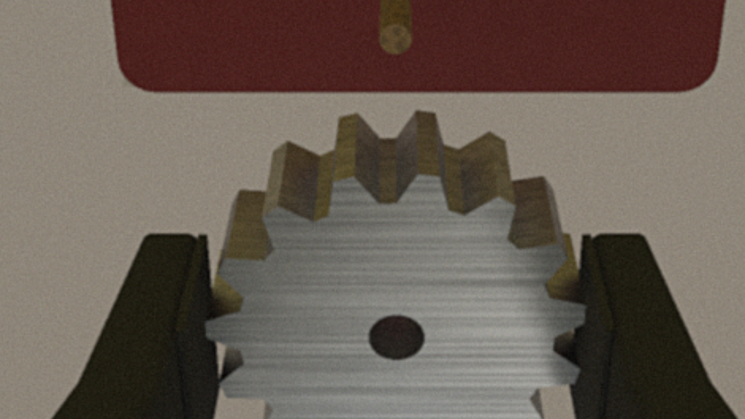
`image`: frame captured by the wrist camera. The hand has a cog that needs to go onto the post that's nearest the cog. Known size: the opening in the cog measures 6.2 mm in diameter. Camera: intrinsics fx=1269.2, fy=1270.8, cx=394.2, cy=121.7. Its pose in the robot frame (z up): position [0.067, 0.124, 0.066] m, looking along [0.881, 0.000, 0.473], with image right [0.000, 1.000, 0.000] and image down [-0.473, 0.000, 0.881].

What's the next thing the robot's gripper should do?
It's lined up and straight, so guide it straight on.
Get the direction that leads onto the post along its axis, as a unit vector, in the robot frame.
[1.00, 0.00, 0.00]
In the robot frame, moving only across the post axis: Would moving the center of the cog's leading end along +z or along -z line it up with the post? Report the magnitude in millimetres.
0 mm
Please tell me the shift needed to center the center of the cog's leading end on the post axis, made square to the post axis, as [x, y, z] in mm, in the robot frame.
[0.0, -0.1, 0.0]
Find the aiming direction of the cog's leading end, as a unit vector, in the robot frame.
[1.00, 0.00, 0.00]
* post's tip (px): [395, 39]
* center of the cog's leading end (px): [396, 264]
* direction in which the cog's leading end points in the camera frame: [0.00, -0.47, 0.88]
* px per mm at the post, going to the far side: 5.6
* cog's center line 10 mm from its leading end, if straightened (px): [396, 315]
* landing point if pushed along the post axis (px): [395, 39]
